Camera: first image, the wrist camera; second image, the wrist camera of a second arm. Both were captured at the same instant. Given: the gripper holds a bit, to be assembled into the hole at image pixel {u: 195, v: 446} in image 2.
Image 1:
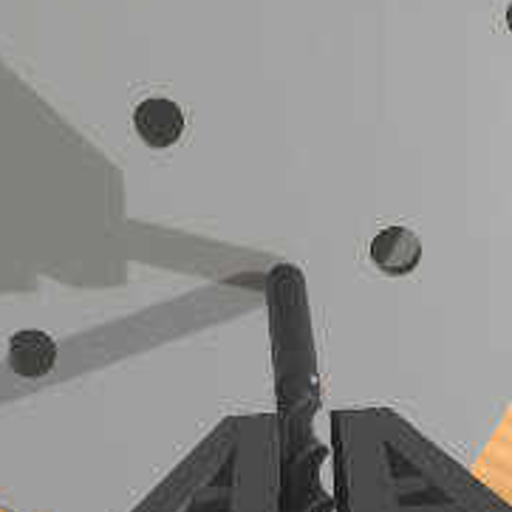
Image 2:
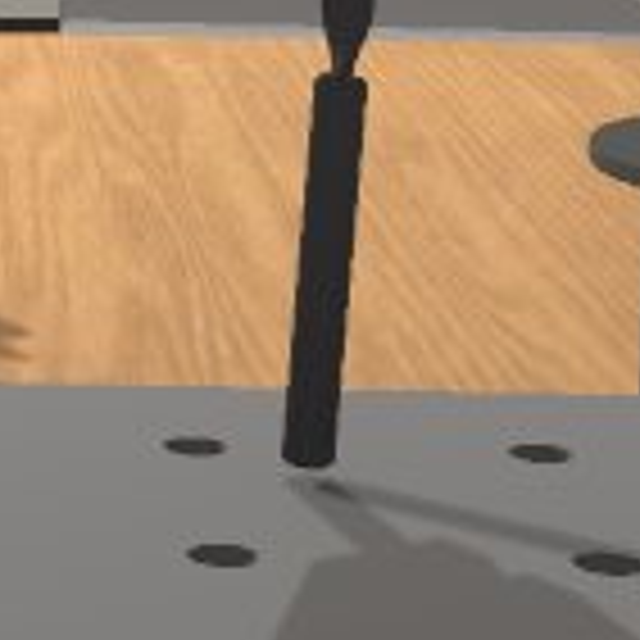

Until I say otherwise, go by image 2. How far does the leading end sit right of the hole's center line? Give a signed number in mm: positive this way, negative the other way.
+9
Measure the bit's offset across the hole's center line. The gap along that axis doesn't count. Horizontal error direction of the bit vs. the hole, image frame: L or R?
R
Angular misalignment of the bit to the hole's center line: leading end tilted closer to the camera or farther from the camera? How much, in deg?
Closer, 4 degrees
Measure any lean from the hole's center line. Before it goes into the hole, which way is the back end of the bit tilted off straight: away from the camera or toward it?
The back end is tilted 4° away from the camera.
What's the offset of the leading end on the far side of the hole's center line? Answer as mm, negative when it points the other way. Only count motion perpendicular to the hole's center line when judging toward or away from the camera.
-8
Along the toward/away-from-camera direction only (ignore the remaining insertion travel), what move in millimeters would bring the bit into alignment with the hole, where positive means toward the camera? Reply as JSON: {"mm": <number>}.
{"mm": -8}
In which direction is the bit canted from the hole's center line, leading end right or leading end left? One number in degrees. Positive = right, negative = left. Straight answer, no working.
-3
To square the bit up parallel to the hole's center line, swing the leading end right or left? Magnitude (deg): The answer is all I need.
Right, 3 degrees
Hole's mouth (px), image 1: [395, 251]
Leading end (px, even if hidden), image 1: [284, 281]
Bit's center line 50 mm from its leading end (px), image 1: [309, 490]
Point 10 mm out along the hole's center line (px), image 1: [402, 275]
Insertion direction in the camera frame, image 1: [0.01, -0.22, 0.98]
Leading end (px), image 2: [307, 463]
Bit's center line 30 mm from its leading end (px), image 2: [342, 71]
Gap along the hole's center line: 1 mm
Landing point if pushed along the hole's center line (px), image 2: [306, 479]
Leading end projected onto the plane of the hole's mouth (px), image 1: [284, 278]
